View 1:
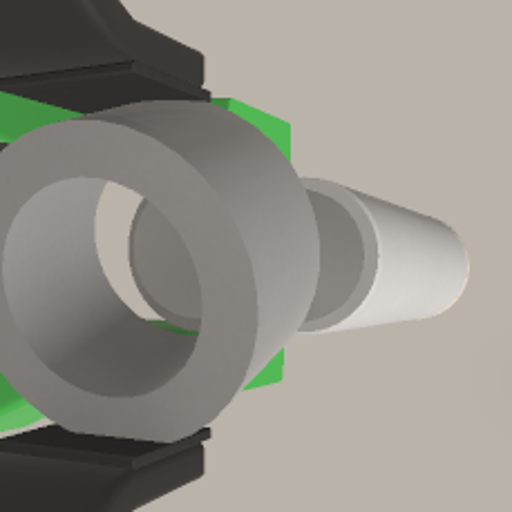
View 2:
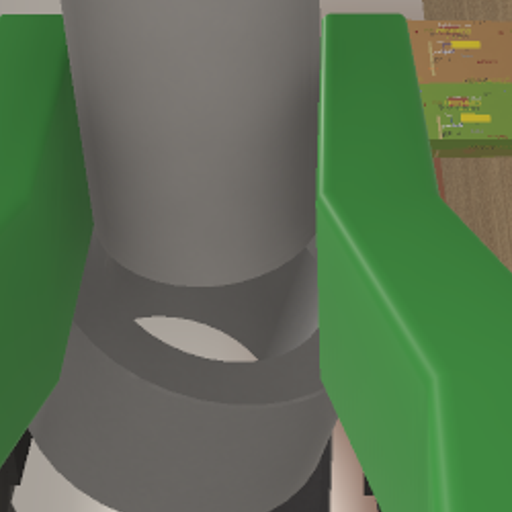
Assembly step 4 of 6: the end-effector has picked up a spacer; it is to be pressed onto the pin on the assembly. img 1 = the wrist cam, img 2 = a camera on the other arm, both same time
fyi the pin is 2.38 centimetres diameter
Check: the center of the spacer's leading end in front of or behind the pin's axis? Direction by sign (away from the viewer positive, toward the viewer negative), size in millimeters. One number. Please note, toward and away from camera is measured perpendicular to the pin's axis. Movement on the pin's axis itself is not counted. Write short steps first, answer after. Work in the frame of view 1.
View 1: leading end at [178, 243], pin at [196, 246]
View 2: leading end at [218, 275], pin at [210, 220]
Let g be the gap along the axis, d the offset away from view 1's camera, and s the offset downward in view 1
s ≈ -0.2 mm
In view 1 it looks 2.2 mm out along the axis: 0.43 g + 0.9 d = 2.2
In view 2 it looks 6.0 mm out along the axis: 0.75 g + 0.66 d - 0.04 s = 6.0
Solving: g = 10.1 mm, d = -2.4 mm
Answer: -2.4
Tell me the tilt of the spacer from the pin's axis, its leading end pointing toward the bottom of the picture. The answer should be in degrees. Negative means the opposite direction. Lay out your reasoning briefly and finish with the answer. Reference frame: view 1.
Leading end at [178, 243]
20 mm back along its center line: [97, 290]
If it were straight, that would be at [95, 235]
The difference has a component of 55.1 px toward the bottom of the picture
At about 9.35 px/mm, that's 55.1 / 9.35 = 5.9 mm
Its rear end leans asin(5.9 / 20) = 17° that way, so its leading end points toward the top of the picture
Answer: -17
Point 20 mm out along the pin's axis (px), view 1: [123, 239]
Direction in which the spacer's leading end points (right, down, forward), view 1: [0.48, -0.27, 0.84]
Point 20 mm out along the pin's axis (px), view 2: [222, 353]
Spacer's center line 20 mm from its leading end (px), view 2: [177, 394]
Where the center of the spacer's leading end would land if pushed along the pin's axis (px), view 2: [212, 205]
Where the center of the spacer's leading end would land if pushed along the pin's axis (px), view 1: [211, 246]
